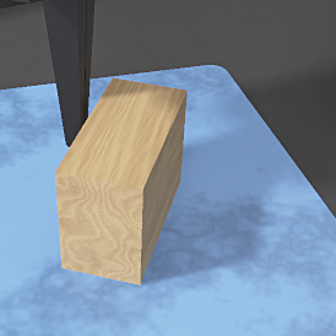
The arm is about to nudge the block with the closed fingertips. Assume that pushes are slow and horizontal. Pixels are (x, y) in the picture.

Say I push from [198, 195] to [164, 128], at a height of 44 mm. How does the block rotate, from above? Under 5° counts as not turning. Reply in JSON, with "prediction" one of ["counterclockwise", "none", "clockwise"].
{"prediction": "counterclockwise"}
